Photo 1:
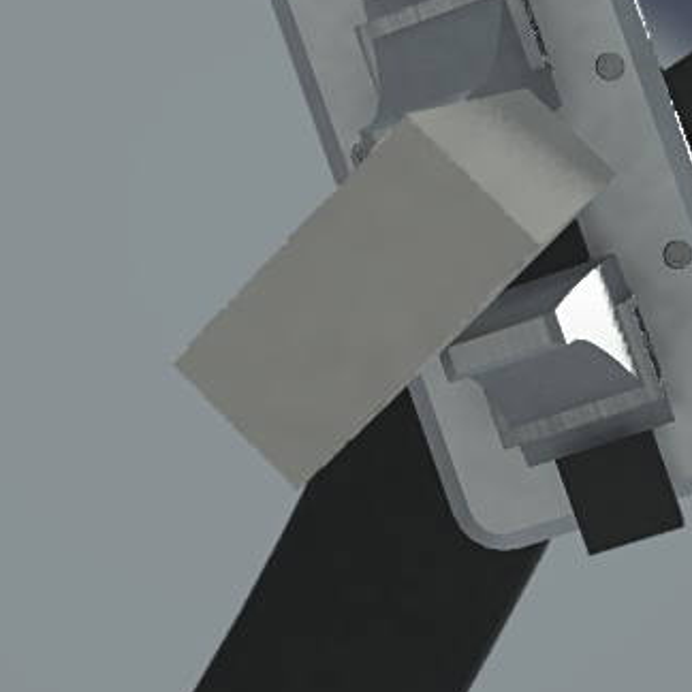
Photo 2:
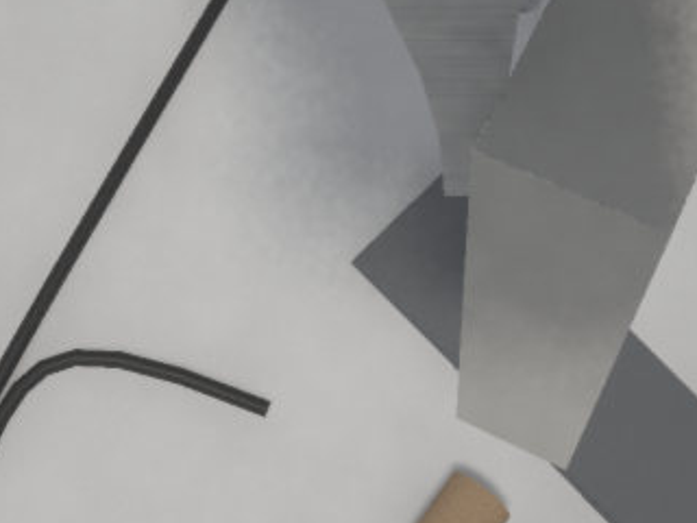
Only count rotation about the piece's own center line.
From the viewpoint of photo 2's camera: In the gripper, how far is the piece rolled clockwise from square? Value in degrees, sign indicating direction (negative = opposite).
26
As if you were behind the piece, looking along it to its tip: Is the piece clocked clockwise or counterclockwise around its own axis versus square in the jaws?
clockwise
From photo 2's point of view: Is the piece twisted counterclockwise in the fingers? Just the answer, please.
no
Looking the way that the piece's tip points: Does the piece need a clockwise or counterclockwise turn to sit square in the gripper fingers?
counterclockwise
